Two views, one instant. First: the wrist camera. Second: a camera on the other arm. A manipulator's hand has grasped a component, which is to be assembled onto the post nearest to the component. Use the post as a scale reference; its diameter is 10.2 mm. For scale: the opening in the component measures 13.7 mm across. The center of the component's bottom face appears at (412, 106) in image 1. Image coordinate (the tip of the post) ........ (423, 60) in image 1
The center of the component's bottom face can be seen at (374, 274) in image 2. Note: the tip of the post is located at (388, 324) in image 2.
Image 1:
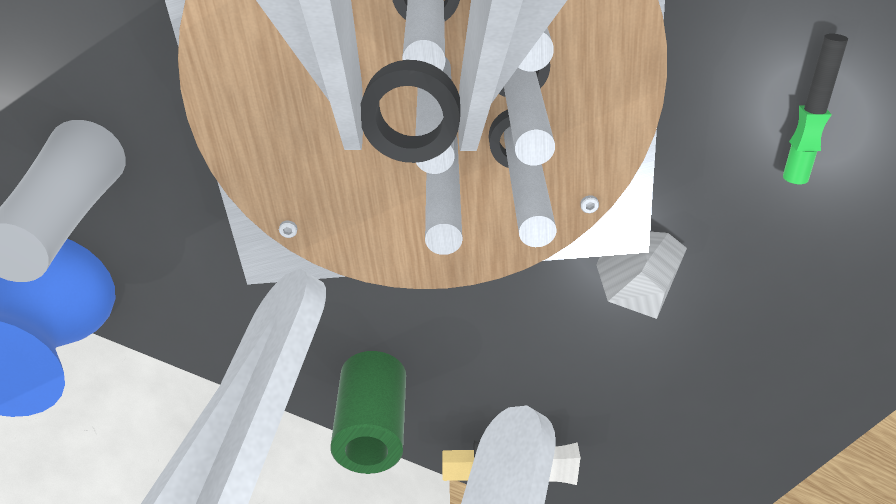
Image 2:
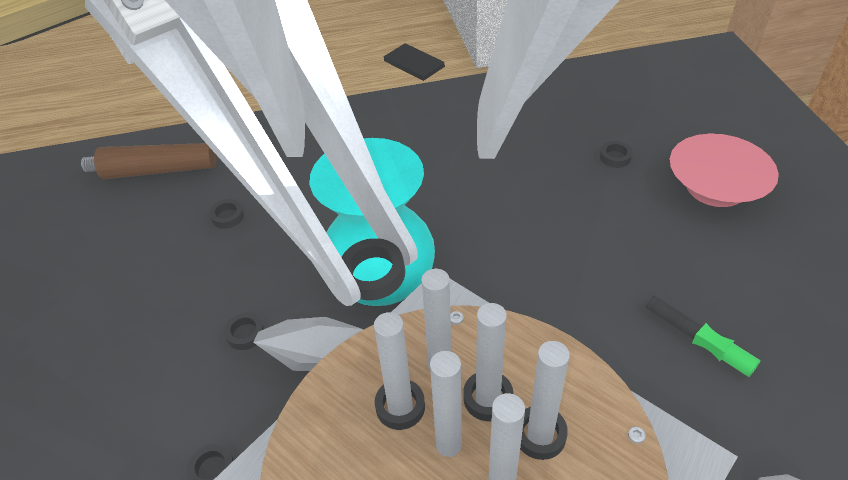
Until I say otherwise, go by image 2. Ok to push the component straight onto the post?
Not yet. Tilt the component's tail end 4.0° to the right and 2.3° away from the viewer, pivoting on its leading end. Shift the component 2.3 mm to the right. Then push it straight on.
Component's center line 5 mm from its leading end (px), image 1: (409, 116)
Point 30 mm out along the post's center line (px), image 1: (422, 115)
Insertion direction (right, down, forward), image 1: [-0.01, -0.56, 0.83]
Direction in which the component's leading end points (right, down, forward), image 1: [0.07, -0.56, 0.83]
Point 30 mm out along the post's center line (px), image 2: (380, 268)
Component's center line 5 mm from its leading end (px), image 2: (371, 265)
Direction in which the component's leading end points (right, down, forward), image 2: [0.11, 0.63, 0.77]
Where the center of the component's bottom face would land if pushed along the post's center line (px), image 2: (382, 325)
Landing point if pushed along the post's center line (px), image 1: (415, 56)
